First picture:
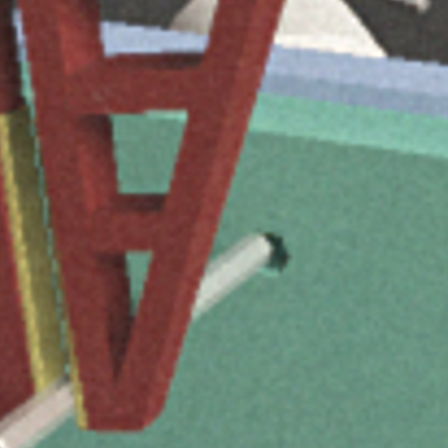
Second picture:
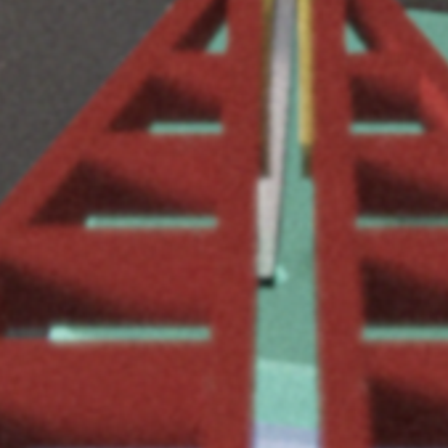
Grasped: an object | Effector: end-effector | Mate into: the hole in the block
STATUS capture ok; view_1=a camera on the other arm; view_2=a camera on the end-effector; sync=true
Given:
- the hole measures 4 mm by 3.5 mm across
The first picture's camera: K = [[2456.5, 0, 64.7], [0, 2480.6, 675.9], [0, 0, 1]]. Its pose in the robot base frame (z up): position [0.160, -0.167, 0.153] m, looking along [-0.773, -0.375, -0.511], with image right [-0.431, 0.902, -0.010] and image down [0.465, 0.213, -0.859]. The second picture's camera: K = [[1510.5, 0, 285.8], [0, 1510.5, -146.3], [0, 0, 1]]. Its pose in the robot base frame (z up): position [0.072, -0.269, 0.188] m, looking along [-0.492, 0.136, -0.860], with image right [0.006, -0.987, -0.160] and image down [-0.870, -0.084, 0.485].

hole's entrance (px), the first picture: (267, 253)
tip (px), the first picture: (257, 248)
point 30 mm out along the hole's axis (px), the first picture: (142, 368)
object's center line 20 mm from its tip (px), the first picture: (163, 321)
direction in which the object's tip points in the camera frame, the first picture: [0.48, -0.45, 0.75]
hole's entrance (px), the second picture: (265, 275)
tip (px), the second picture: (264, 267)
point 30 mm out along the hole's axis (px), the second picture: (265, 60)
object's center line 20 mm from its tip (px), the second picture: (275, 127)
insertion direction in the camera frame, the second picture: [-0.01, 0.87, 0.49]
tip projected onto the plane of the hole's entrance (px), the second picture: (264, 284)
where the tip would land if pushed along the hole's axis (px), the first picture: (267, 240)
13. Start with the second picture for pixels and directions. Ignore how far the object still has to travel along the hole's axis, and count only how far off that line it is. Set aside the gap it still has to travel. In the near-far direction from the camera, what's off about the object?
It's too near the camera.
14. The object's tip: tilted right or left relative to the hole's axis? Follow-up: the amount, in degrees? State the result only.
3° left
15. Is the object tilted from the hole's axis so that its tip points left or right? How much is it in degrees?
3° left
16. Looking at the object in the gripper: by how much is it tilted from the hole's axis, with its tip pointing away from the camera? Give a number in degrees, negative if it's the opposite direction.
1
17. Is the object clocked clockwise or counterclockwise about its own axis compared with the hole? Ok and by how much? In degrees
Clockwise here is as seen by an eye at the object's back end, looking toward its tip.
Hard to tell from this view: somewhere between 0° and 30° counterclockwise. A closer look or another angle would help.
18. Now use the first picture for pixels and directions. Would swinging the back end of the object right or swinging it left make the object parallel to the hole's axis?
right
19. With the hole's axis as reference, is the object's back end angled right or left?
left
